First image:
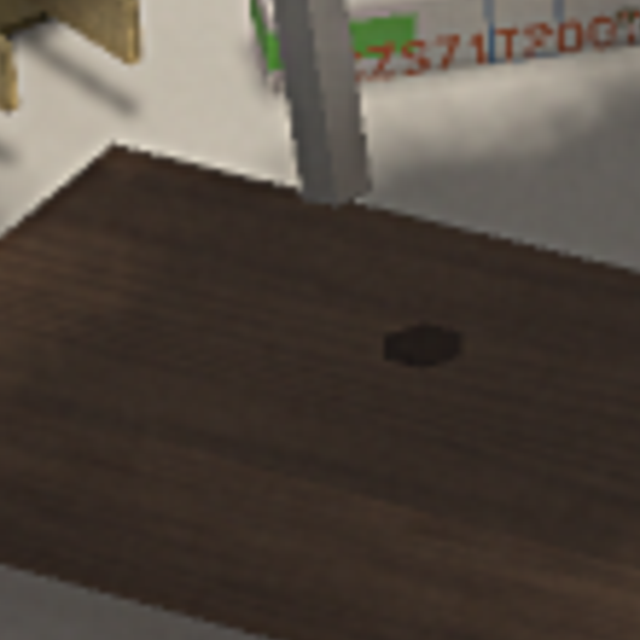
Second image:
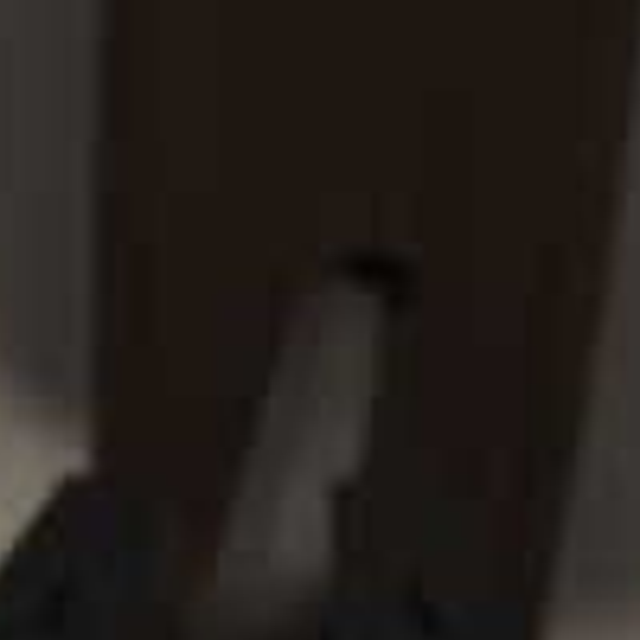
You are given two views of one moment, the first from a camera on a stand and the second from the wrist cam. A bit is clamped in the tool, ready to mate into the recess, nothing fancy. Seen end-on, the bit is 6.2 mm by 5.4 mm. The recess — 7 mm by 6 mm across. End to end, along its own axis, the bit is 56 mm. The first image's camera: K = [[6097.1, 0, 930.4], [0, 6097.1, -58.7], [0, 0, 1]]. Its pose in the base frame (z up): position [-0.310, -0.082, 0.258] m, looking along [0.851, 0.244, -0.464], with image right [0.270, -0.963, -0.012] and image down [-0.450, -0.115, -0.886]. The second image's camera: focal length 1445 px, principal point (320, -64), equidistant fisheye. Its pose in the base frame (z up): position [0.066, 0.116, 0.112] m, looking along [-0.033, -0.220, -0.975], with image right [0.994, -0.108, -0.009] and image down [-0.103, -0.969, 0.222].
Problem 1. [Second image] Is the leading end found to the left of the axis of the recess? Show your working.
Leading end at (340, 315), recess at (374, 287)
Gap along the axis ≈ 14.4 mm
Pushed straight in, it lands at (340, 224)
Its miss has a component of 32.4 px to the left
Scale that way ≈ 13.47 px/mm
Offset = 32.4 / 13.47 = 2.4 mm
Answer: Yes
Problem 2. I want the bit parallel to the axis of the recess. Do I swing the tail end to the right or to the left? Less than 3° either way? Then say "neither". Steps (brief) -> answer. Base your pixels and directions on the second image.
Leading end at (340, 315)
30 mm back along its center line: (273, 602)
If it were straight, that would be at (343, 612)
The difference has a component of 69.2 px to the left
At about 21.72 px/mm, that's 69.2 / 21.72 = 3.2 mm
Its tail end leans asin(3.2 / 30) = 6° that way, so its leading end points to the right
Answer: Right
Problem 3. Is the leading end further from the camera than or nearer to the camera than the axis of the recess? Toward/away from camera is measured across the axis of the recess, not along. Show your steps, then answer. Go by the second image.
The second image: leading end at (340, 315), recess at (374, 287)
The first image: leading end at (336, 186), recess at (423, 346)
Let g be the gap along the axis, d the offset away from the second image's camera, and s the offset to the right in the second image
s ≈ -2.4 mm
In the second image it looks 1.7 mm out along the axis: 0.45 g + 0.89 d + 0.02 s = 1.7
In the first image it looks 12.4 mm out along the axis: 0.85 g - 0.22 d + 0.47 s = 12.4
Solving: g = 14.5 mm, d = -5.4 mm
Answer: Nearer
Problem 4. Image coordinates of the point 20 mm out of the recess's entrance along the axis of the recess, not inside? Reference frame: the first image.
(409, 118)
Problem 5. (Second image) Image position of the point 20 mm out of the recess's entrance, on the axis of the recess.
(382, 429)
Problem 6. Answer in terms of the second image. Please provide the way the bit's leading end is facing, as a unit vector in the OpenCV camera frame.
[0.12, -0.21, 0.97]
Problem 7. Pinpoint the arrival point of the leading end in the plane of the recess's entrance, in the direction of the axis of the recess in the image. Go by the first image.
(346, 350)
